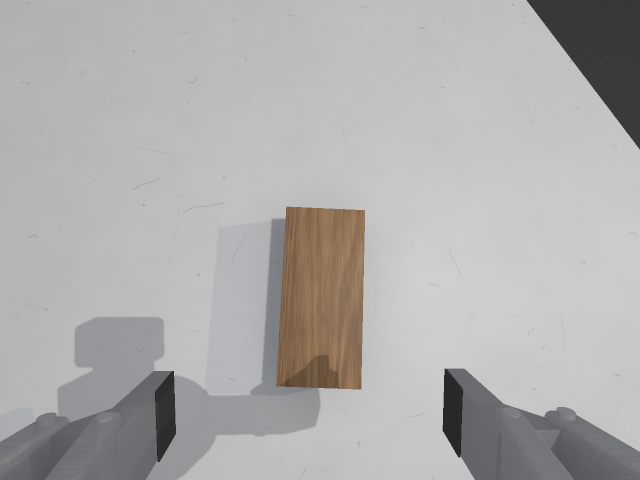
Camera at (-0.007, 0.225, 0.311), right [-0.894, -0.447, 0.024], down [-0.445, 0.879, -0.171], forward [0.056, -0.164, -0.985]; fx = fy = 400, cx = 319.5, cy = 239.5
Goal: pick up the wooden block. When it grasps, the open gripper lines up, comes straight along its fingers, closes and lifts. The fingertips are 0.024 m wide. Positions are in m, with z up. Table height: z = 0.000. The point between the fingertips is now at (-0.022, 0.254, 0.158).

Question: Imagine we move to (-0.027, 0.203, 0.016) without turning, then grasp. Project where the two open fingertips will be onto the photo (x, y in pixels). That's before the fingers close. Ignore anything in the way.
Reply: (281, 294) and (413, 293)

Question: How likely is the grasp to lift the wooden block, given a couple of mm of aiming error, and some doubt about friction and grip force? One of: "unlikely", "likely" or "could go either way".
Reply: could go either way
